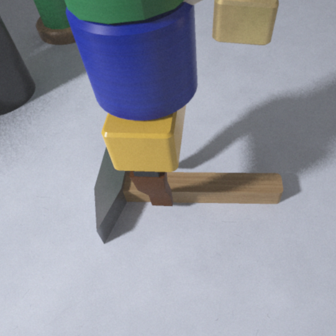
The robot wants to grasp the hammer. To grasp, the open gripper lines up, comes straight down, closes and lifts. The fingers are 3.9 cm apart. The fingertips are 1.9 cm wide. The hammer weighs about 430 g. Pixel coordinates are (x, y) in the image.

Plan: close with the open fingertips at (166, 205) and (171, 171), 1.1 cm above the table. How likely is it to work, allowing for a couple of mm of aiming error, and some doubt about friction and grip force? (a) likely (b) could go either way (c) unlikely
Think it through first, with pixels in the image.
Way in: clear.
The fingers overlap it by 0.8 cm from their tips.
Width at the pads: 2.2 cm
Once gripped, the pads press on it head-on.
Weight: about 430 g
Center of mass: (122, 182), 4.7 cm horizontally from the middle of where it's gripped
The pads can hold that.
Answer: a
